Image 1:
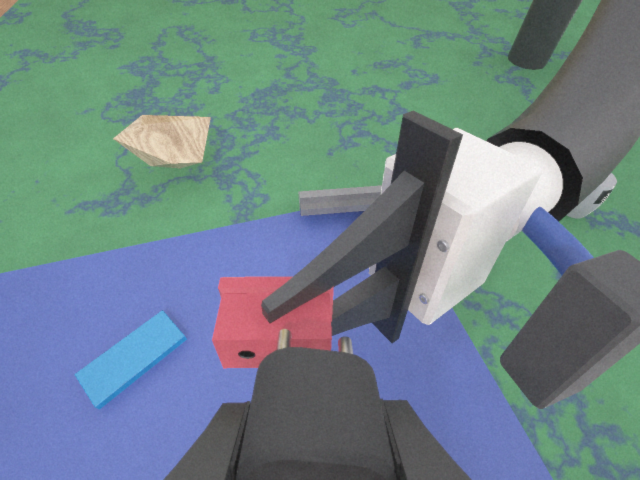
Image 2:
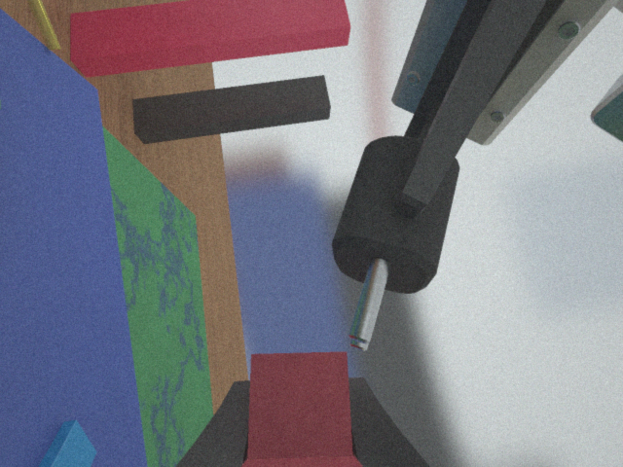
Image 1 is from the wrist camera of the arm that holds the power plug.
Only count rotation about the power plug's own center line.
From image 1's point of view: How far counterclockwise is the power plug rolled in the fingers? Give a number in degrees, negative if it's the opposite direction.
-9
